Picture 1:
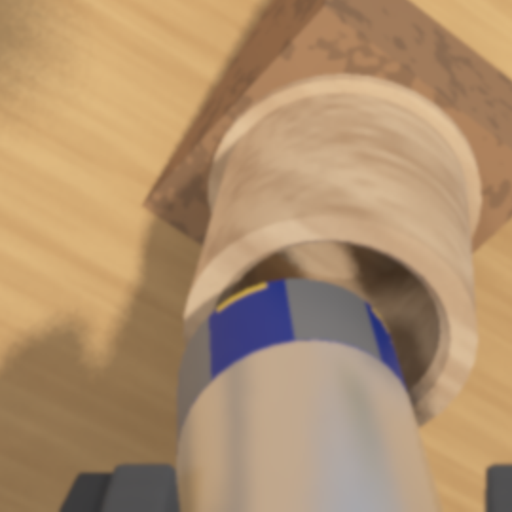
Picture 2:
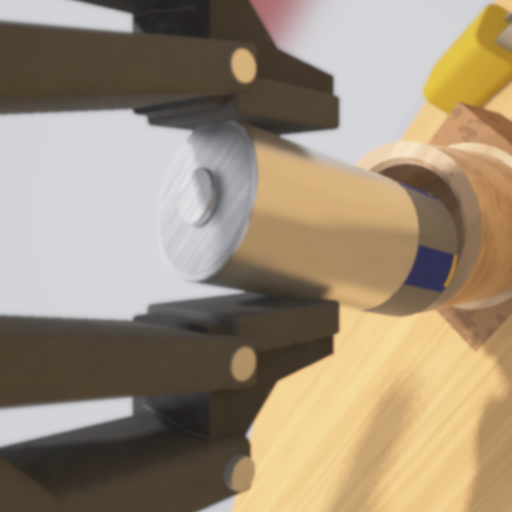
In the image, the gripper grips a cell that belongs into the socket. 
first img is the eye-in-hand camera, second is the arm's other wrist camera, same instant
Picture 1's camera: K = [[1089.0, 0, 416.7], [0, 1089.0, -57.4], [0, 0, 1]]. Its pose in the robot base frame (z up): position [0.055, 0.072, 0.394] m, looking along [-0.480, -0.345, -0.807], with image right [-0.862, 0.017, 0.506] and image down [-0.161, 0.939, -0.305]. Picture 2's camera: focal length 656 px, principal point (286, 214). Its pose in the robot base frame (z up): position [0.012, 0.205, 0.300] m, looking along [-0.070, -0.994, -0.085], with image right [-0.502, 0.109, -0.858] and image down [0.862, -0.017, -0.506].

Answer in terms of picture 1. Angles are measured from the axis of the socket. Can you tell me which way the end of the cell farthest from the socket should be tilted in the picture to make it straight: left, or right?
Left
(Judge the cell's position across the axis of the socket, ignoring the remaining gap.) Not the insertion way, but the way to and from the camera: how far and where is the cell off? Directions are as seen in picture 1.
3.2 mm too far from the camera
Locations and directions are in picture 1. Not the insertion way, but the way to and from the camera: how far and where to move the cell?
3.2 mm closer to the camera
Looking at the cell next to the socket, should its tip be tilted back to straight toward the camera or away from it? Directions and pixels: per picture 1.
Its tip should be tilted back toward the camera.
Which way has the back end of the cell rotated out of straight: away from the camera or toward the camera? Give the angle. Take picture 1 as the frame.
Toward the camera, 8.6°
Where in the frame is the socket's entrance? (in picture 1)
(330, 338)
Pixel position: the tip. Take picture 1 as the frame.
(287, 373)
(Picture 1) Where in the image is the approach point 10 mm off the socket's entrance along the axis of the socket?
(324, 401)
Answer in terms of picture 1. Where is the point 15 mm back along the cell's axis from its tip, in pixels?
(301, 460)
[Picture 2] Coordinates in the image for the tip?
(403, 252)
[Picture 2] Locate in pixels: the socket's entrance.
(400, 227)
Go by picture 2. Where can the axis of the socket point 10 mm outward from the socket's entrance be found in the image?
(373, 228)
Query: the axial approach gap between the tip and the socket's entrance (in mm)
3.0
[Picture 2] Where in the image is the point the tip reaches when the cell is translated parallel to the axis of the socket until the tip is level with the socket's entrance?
(411, 252)
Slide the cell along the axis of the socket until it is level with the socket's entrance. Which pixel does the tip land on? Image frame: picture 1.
(290, 354)
